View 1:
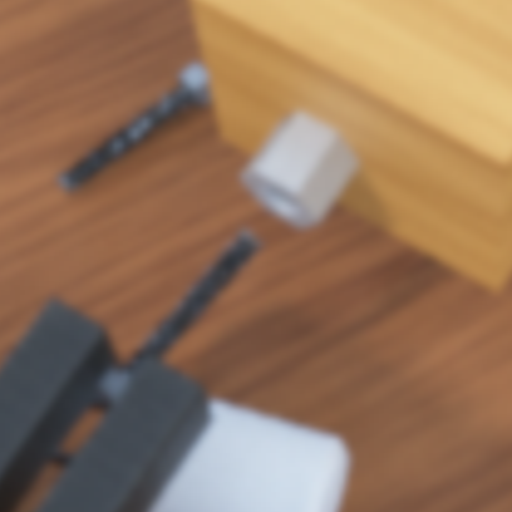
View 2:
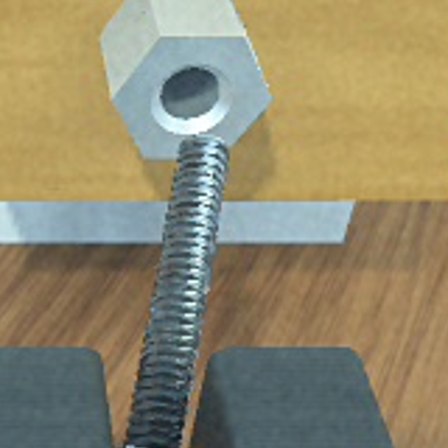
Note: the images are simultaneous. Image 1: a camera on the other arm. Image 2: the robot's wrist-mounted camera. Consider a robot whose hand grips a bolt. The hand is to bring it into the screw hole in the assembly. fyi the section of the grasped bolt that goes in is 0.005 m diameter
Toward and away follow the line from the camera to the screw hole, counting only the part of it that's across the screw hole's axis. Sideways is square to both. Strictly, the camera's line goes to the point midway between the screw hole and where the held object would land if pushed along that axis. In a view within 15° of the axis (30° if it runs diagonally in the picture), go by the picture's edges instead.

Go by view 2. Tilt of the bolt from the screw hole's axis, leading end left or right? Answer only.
Right

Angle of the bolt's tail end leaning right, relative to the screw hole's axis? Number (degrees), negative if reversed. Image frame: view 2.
-21

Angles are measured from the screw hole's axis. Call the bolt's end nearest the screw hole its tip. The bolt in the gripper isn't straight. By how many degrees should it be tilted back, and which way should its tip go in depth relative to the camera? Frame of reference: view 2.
16°, tip away from the camera

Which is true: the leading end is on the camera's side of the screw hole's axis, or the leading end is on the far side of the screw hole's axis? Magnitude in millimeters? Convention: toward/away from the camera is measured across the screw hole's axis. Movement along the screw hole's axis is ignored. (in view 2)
Far side, 0.3 mm
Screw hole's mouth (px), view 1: (279,200)
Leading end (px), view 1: (253,237)
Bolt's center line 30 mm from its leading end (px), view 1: (140,364)
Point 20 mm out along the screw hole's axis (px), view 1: (215,290)
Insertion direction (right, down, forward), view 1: [0.54, -0.80, 0.27]
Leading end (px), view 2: (204,148)
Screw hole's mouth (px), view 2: (191,99)
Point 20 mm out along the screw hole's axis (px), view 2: (226,219)
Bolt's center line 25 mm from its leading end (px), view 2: (163,382)
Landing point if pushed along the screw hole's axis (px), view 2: (191,102)
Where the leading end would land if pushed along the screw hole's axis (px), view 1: (279,201)

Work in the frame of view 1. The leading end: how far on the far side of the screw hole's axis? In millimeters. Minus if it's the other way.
+0.3

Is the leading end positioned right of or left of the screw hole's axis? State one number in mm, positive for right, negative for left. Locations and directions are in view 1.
+0.1
